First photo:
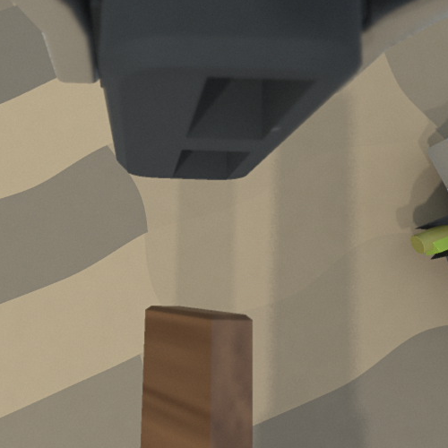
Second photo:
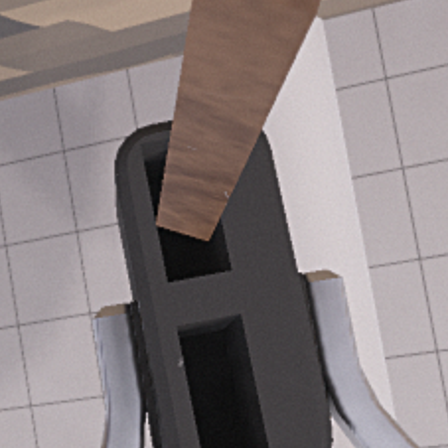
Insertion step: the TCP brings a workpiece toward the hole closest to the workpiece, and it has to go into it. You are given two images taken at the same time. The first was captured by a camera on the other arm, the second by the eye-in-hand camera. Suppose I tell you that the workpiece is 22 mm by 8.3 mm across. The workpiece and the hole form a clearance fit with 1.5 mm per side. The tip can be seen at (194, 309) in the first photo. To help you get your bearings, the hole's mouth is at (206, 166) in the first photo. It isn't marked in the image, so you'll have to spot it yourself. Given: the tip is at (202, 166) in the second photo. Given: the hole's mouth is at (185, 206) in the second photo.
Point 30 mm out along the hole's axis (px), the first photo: (204, 331)
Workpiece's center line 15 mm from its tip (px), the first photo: (192, 396)
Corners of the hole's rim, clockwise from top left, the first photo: (181, 149), (251, 151), (226, 179), (172, 177)
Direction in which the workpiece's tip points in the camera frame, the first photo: [0.04, -0.99, 0.16]
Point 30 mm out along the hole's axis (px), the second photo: (195, 171)
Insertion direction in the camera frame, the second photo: [-0.02, 0.19, 0.98]
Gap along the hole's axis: 26 mm
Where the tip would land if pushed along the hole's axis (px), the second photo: (193, 197)
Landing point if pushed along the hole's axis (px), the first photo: (197, 167)

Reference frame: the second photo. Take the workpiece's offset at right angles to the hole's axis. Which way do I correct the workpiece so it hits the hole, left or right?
left

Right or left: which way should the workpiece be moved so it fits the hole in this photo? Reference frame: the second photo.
left

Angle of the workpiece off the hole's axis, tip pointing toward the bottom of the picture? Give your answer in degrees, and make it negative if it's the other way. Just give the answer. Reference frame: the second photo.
0

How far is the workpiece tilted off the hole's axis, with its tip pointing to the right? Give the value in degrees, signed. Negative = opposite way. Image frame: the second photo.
0

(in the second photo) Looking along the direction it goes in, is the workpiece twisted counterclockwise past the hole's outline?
No.

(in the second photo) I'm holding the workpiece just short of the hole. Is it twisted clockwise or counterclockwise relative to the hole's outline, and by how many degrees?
Clockwise, 28 degrees.

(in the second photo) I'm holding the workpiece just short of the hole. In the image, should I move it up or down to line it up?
down

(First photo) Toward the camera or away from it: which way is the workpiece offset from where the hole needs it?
Away

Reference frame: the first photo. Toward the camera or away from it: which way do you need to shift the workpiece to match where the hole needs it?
Toward

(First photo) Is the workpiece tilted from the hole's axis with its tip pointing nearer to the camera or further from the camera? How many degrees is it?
0°

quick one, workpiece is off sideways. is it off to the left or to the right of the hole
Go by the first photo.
to the left

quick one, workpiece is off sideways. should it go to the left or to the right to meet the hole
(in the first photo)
to the right
